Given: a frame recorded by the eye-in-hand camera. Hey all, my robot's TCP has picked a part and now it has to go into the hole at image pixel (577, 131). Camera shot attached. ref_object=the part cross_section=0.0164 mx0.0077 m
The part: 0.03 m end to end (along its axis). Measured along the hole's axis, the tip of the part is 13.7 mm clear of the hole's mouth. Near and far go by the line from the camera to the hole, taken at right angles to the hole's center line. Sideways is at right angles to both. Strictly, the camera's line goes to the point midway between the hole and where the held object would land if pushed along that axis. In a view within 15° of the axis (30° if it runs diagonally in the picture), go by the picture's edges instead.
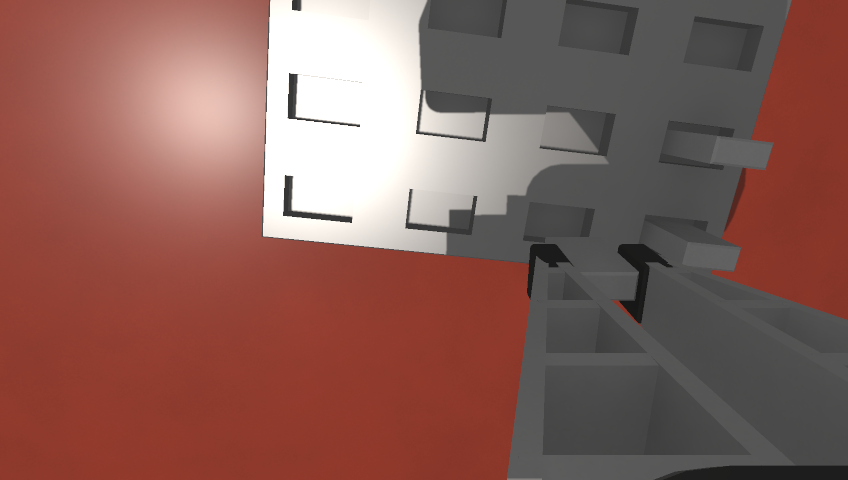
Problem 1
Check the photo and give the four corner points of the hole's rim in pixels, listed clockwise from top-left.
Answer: [547, 105], [615, 113], [606, 156], [539, 148]
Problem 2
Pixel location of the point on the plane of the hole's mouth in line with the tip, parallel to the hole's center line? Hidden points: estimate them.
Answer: [557, 235]
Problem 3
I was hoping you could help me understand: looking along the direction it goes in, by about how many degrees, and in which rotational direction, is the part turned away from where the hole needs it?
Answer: 7° counterclockwise
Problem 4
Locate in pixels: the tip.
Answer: [570, 248]
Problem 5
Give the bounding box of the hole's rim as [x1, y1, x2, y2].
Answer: [539, 105, 615, 156]
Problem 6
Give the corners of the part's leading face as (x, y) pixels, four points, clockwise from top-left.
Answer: [546, 238], [596, 238], [594, 257], [545, 257]
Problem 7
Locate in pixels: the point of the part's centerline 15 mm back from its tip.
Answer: [586, 266]
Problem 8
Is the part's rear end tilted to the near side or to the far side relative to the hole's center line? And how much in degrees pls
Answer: 1° to the near side
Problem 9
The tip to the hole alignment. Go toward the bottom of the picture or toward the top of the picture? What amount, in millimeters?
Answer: 32 mm up
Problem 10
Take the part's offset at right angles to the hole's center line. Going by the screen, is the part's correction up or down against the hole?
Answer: The correction is up on the screen.
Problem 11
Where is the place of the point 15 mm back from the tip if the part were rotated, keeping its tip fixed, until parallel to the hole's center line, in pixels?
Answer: [589, 264]
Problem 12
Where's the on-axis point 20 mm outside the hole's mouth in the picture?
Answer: [602, 136]
